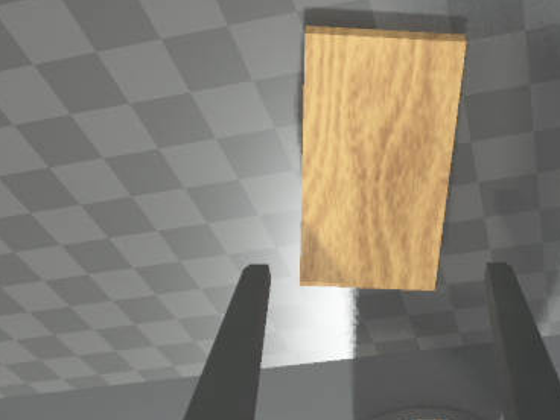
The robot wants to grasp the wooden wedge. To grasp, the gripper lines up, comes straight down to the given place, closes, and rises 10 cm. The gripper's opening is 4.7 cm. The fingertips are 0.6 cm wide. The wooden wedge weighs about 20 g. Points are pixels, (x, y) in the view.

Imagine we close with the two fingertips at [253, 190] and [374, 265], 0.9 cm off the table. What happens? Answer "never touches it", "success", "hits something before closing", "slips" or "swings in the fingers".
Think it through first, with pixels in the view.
Way in: clear.
The fingers overlap it by 1.5 cm from their tips.
They meet a corner or a slope.
That's too steep for friction to hold.
Answer: slips
